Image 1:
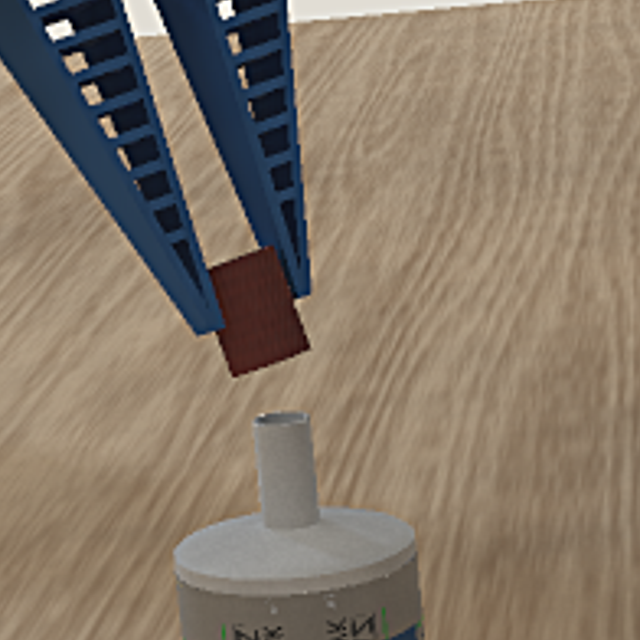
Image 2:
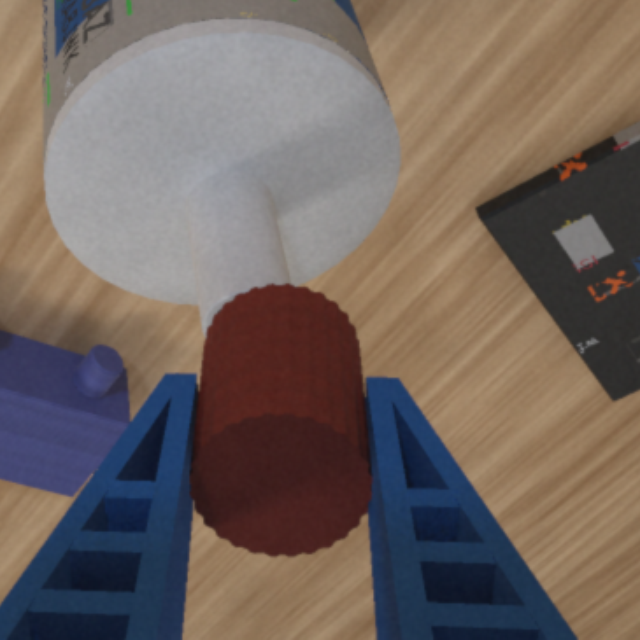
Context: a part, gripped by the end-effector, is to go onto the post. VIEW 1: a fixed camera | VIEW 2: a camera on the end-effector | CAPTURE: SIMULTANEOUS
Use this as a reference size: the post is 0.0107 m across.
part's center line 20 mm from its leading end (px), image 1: (234, 262)
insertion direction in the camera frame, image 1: [0.12, 0.97, 0.22]
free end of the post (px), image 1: (281, 418)
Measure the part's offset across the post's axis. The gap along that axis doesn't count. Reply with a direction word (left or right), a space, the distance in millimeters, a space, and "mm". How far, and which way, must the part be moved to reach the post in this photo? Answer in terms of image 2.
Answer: left 2.7 mm
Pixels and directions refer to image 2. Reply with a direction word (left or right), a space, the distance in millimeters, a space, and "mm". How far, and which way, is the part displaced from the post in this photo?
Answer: right 2.7 mm
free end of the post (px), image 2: (250, 324)
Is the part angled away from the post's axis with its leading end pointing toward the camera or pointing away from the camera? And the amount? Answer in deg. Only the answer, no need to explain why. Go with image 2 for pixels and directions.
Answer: away, 16.2 degrees
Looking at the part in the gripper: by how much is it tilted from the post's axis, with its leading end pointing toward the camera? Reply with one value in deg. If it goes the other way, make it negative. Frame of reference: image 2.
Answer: -16.2
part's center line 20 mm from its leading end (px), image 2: (280, 483)
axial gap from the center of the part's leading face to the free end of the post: 9.2 mm
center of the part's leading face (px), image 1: (271, 363)
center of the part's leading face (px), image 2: (281, 349)
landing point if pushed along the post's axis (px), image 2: (268, 284)
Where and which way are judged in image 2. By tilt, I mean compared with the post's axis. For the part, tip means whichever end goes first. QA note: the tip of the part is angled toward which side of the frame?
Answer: Right
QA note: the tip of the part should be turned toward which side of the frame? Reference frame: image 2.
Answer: Left
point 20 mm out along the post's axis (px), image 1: (270, 313)
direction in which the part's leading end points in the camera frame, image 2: [0.07, -0.43, 0.90]
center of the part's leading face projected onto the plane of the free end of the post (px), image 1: (276, 410)
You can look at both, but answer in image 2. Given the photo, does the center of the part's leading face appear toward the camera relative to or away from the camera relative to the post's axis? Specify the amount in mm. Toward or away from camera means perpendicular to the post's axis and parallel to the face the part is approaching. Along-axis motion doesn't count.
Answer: toward, 5.7 mm
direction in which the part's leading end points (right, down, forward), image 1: [0.35, 0.94, 0.01]
